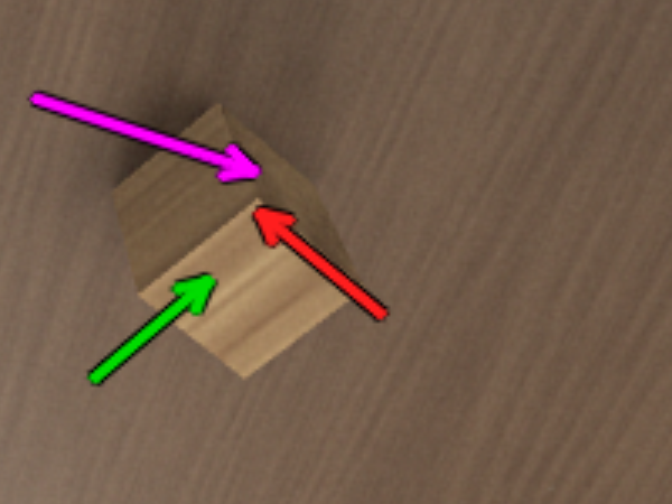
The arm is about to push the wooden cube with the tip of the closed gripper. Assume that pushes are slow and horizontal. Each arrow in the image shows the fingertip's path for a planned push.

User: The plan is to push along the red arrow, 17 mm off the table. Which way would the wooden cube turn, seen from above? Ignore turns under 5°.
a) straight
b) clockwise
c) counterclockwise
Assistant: c
